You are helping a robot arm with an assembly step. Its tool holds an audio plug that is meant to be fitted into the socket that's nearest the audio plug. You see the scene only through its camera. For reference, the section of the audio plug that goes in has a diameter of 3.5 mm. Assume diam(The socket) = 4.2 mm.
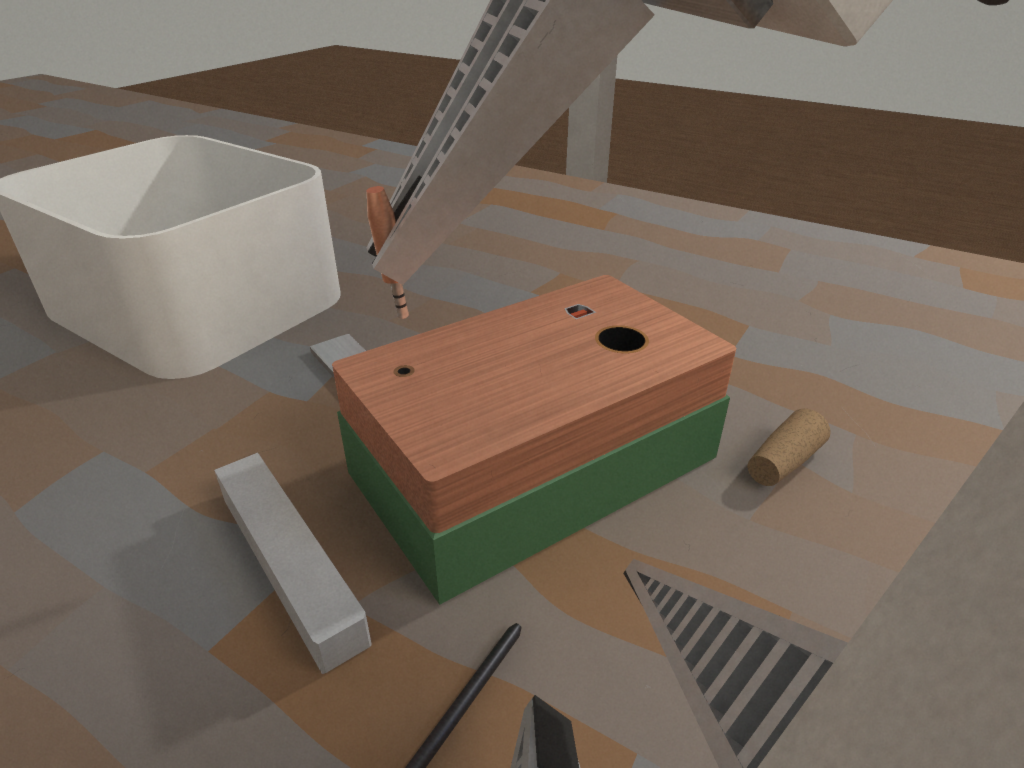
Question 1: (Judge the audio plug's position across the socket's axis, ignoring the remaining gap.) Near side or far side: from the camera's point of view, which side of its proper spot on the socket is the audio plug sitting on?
Far side

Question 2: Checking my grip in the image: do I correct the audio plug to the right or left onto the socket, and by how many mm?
Left, 1.7 mm

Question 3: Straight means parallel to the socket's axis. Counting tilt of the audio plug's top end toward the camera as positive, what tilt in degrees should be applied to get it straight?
-2°

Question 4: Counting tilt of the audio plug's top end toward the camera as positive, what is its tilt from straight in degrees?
2°

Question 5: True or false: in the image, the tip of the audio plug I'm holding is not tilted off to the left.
True

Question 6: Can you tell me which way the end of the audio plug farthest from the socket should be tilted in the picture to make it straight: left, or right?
Right

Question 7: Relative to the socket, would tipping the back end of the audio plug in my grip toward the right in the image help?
Yes
